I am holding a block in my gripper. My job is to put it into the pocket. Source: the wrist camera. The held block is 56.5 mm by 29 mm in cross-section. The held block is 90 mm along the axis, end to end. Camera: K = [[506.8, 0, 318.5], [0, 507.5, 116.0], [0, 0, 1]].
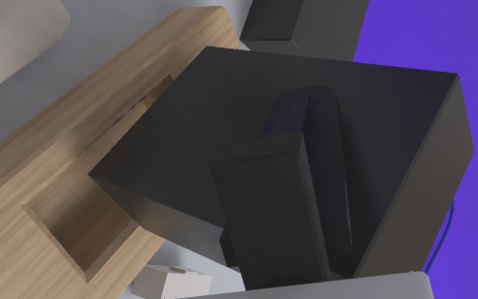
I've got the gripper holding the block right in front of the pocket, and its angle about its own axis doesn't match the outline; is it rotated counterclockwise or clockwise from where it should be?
It's rotated 9° counterclockwise from where it should be.
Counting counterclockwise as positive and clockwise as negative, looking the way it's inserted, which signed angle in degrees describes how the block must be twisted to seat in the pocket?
-9°
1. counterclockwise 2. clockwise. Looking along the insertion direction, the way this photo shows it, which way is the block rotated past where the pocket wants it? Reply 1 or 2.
1
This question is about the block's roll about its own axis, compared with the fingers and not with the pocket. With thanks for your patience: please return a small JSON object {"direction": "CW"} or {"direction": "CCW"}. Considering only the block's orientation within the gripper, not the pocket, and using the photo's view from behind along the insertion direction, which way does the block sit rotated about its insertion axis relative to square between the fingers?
{"direction": "CCW"}
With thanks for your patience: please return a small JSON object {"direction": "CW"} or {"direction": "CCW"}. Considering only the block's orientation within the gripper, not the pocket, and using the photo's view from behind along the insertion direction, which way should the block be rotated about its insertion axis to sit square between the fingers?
{"direction": "CW"}
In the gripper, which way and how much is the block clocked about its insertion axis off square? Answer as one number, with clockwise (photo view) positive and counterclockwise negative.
-22°
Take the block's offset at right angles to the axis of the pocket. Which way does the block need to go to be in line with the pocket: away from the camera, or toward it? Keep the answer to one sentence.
It needs to go toward the camera.
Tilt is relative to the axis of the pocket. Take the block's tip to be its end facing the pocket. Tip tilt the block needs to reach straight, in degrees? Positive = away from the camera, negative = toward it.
-3°
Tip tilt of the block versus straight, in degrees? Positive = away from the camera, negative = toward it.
+3°
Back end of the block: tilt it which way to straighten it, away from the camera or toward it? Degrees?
Away from the camera, 3°
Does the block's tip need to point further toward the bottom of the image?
Yes
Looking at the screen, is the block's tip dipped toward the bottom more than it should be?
No
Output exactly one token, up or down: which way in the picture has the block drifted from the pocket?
up
